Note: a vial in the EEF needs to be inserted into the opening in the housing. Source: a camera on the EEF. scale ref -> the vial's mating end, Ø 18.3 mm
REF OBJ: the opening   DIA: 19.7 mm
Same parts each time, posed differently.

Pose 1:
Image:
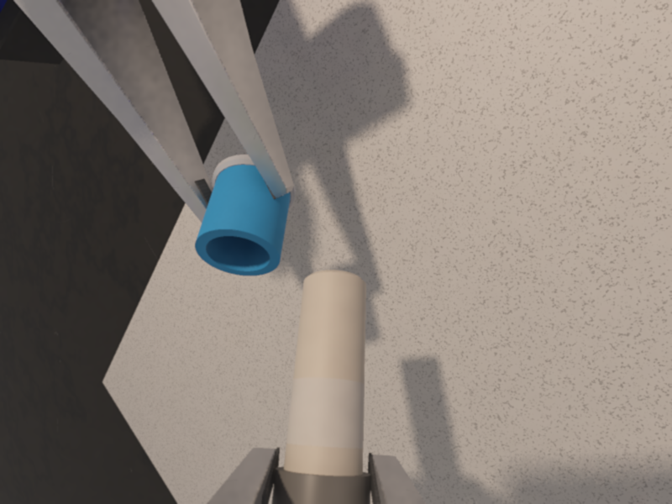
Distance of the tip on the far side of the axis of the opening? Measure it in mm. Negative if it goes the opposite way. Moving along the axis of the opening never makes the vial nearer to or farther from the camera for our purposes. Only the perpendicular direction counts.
-6.9
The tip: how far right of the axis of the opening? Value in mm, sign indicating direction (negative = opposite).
29.9
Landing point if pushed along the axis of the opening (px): x=336, y=257

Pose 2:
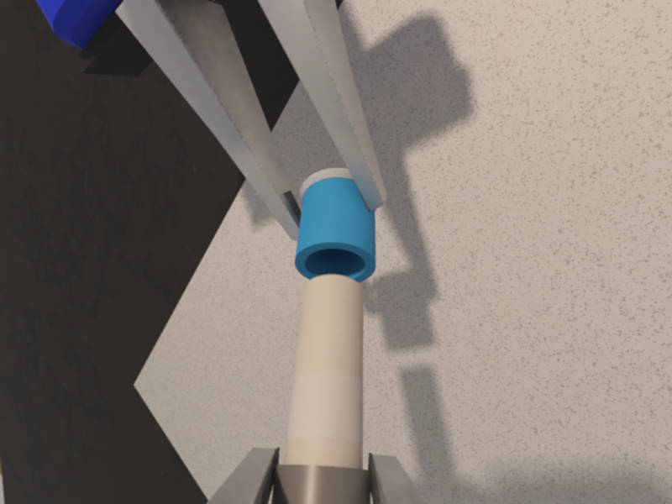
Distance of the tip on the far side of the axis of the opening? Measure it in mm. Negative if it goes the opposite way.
0.0
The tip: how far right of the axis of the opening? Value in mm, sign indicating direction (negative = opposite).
0.0
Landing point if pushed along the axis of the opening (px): x=335, y=266

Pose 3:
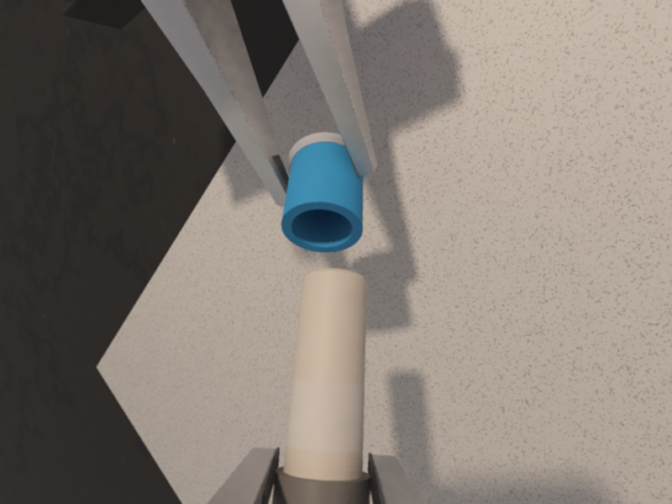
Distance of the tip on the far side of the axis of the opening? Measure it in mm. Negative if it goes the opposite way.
-1.8
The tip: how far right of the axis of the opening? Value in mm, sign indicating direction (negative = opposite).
5.0
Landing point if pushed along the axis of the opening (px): x=337, y=227

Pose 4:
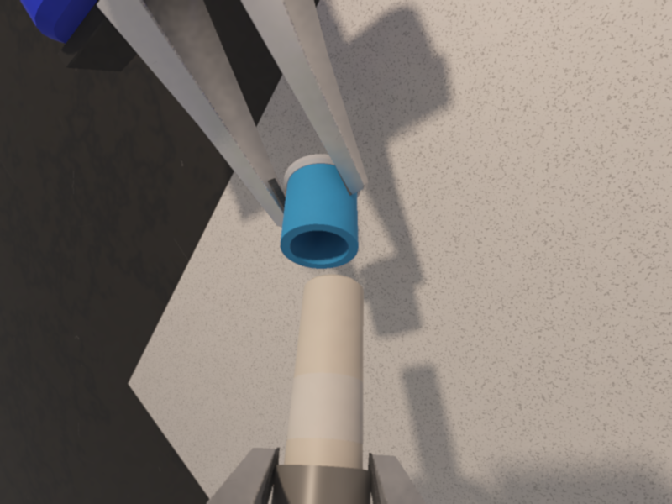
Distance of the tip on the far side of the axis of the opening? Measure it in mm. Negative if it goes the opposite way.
-0.5
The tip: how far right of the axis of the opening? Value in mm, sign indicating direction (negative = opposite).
5.1
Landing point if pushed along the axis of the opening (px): x=334, y=248

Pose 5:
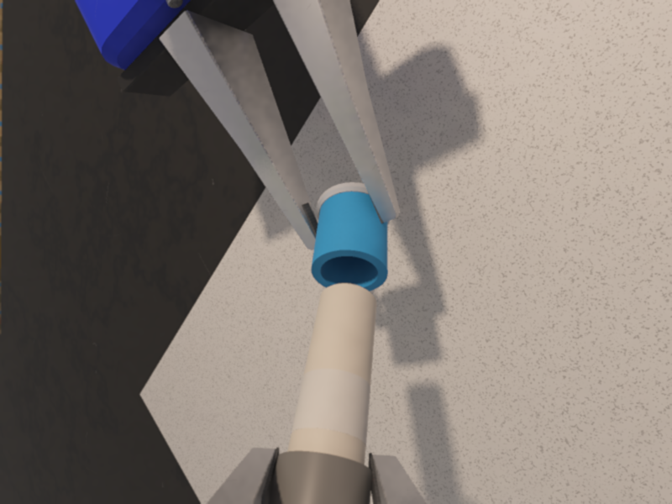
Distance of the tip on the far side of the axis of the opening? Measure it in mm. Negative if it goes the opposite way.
0.2
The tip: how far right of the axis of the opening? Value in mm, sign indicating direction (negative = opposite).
0.4
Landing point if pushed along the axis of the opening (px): x=350, y=274

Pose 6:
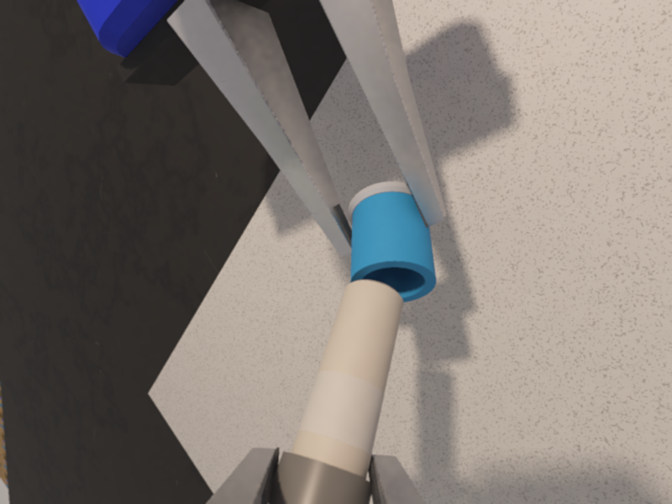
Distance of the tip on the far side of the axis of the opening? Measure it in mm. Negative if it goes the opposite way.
0.9
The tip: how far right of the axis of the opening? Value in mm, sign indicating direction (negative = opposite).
-5.7
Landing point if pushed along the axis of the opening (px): x=374, y=286

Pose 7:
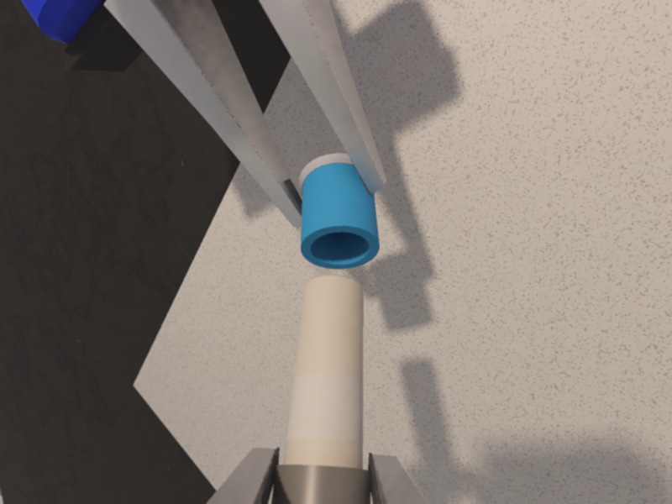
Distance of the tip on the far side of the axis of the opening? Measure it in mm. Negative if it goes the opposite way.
-0.1
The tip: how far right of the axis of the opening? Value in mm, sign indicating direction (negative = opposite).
-2.3
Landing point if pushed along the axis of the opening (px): x=333, y=249
